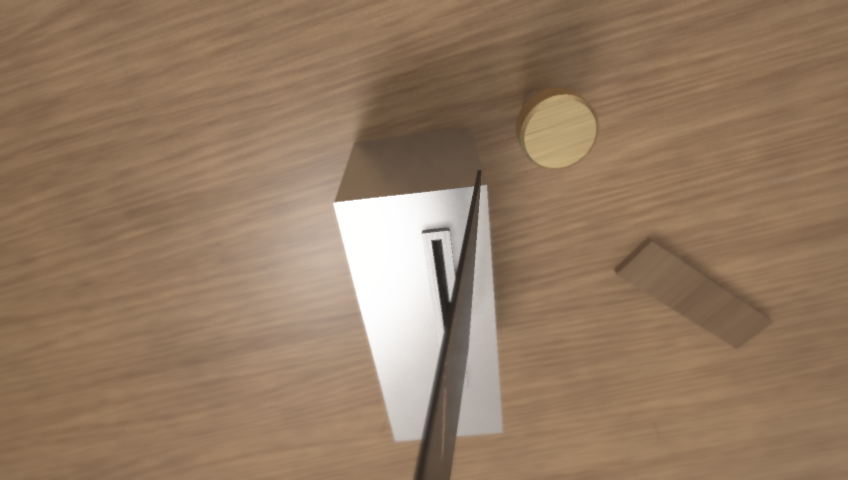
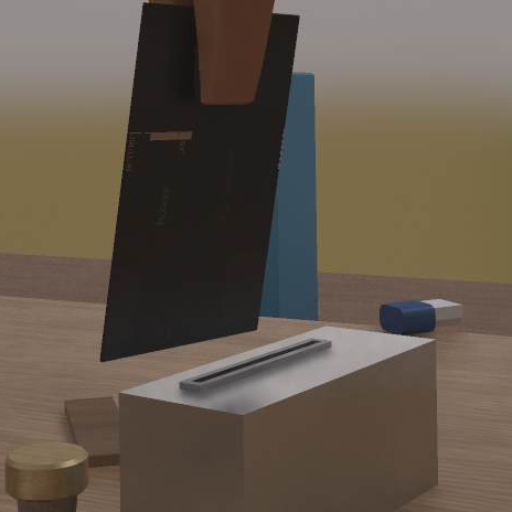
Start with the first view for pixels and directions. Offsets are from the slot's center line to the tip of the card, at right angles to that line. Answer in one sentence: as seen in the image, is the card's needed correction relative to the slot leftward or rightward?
Its needed correction is leftward.
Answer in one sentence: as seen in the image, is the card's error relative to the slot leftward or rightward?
Its error is rightward.
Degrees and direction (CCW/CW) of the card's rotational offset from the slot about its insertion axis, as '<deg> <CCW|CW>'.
7.5 CW
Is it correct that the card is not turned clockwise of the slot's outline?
No
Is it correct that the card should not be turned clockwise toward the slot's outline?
Yes
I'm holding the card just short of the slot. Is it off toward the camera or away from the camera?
It's off toward the camera.
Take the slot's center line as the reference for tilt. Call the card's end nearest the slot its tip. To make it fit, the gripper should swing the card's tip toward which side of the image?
Left
